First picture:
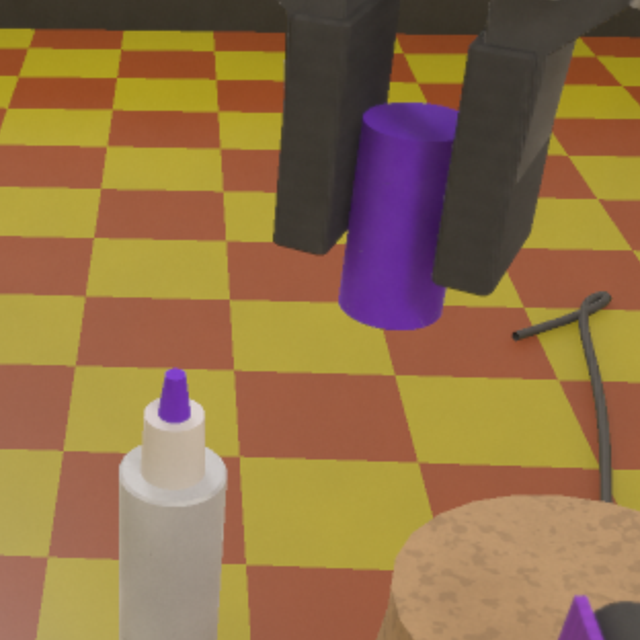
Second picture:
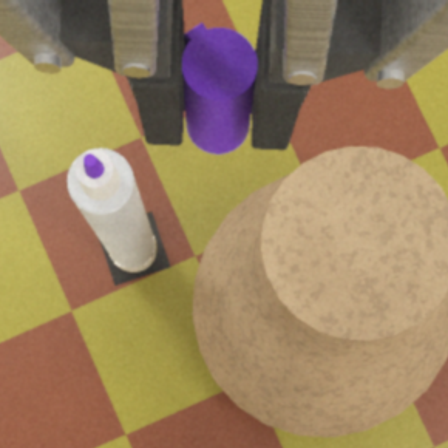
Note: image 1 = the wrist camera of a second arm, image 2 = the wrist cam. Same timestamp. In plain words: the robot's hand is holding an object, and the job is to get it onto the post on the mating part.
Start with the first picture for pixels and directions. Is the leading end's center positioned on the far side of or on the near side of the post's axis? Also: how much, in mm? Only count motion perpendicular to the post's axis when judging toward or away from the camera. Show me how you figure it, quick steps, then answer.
The first picture: leading end at (389, 306), post at (175, 374)
The second picture: leading end at (217, 123), post at (89, 159)
Let g be the gap along the axis, d the offset away from the first picture's camera, and s the offset to the right in the first picture
s ≈ 32.7 mm
In the first picture it looks 11.0 mm out along the axis: 0.83 g + 0.56 d - 0.05 s = 11.0
In the second picture it looks -5.2 mm out along the axis: 0.32 g + 0.94 d - 0.12 s = -5.2
Solving: g = 21.0 mm, d = -8.5 mm
Final answer: 8.5 mm to the near side

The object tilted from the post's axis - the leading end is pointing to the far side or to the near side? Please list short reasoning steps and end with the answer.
If it were straight, the object would be seen about 59° from end-on
It's seen about 63° from end-on
Its tail end leans 63 - 59 = 4° to the far side, so its leading end points to the near side
Final answer: Near side

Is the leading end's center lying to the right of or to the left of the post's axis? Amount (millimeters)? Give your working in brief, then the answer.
Leading end at (389, 306), post at (175, 374)
Gap along the axis ≈ 21.1 mm
Pushed straight on, it lands at (373, 419)
Its miss has a component of 201.1 px right
Scale that way ≈ 6.15 px/mm
Offset = 201.1 / 6.15 = 32.7 mm
Final answer: 32.7 mm right

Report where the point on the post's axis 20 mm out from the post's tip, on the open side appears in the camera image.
(178, 270)

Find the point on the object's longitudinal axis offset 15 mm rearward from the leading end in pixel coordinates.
(404, 214)

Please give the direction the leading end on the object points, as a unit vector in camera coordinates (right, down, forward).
[-0.01, 0.83, 0.55]

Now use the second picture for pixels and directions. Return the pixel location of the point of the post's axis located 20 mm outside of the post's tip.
(77, 134)

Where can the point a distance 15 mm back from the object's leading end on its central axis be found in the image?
(218, 95)

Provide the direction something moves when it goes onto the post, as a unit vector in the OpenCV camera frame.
[-0.02, 0.00, 1.00]

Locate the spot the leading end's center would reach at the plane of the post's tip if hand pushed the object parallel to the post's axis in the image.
(216, 151)
